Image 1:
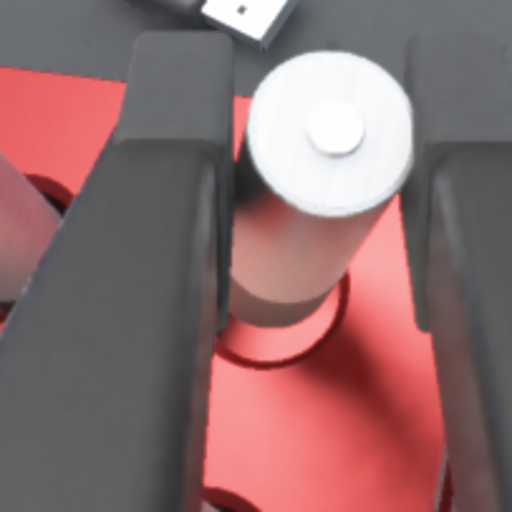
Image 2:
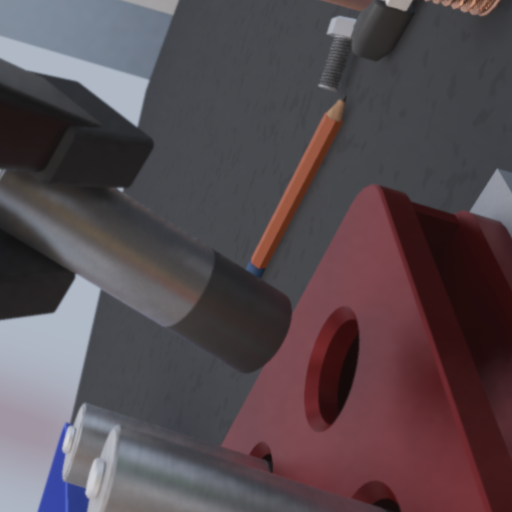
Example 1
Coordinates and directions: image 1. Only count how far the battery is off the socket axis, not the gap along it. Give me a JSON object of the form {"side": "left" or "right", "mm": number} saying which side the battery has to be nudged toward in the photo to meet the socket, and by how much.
{"side": "left", "mm": 3}
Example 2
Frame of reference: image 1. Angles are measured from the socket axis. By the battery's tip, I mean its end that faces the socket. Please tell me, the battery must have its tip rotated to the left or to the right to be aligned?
To the right.
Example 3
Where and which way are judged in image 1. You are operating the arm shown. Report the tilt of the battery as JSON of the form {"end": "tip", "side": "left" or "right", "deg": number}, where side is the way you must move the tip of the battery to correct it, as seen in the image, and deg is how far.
{"end": "tip", "side": "right", "deg": 17.9}
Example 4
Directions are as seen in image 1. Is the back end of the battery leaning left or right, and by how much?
Right, 17.9°
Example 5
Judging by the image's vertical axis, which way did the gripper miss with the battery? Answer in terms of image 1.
Down
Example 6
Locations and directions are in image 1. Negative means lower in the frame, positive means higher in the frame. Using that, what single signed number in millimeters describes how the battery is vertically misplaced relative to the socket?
-2 mm
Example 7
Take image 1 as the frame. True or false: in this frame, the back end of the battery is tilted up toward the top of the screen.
False
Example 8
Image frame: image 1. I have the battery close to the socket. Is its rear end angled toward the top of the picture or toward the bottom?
Bottom
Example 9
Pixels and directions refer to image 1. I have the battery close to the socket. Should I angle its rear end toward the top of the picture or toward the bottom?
Top
